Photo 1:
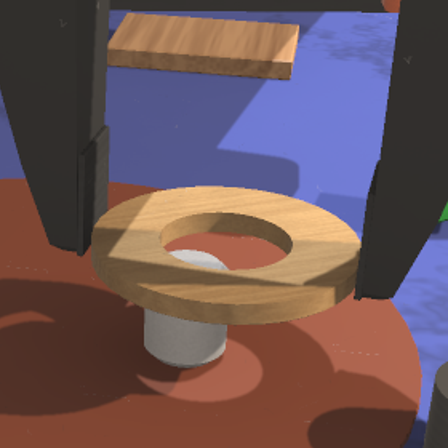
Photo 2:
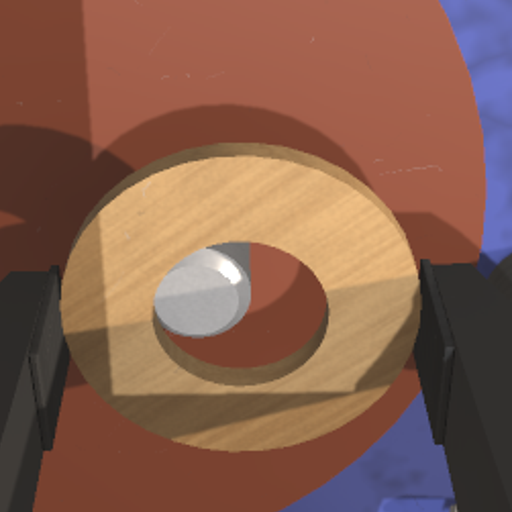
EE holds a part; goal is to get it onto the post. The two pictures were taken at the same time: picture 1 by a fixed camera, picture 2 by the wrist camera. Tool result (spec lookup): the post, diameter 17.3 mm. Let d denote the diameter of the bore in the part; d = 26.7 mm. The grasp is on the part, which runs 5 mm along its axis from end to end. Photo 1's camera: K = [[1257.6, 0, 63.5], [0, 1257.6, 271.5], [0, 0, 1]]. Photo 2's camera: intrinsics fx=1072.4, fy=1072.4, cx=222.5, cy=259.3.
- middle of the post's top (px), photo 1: [189, 264]
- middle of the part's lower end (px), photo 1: [224, 259]
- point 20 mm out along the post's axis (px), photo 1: [194, 174]
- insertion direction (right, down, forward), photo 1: [-0.01, 0.88, 0.47]
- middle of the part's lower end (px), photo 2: [240, 300]
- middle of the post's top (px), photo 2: [196, 301]
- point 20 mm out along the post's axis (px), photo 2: [192, 383]
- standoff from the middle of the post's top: 1.6 mm
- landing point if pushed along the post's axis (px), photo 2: [240, 293]
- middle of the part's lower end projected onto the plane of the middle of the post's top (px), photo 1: [223, 267]
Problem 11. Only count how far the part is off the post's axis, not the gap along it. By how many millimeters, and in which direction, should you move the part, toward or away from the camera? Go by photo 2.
1.5 mm away from the camera
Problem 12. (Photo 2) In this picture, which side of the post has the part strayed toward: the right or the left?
It has strayed toward the right.
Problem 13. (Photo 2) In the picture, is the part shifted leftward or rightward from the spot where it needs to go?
It's shifted rightward.
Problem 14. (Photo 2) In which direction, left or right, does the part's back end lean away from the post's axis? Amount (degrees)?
0.4° left
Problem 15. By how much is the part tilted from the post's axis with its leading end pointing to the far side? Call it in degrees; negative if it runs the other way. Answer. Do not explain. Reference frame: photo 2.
0.5
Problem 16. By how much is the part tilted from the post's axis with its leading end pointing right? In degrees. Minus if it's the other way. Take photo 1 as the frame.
0.3
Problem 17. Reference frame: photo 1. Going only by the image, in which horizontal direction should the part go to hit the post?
Leftward
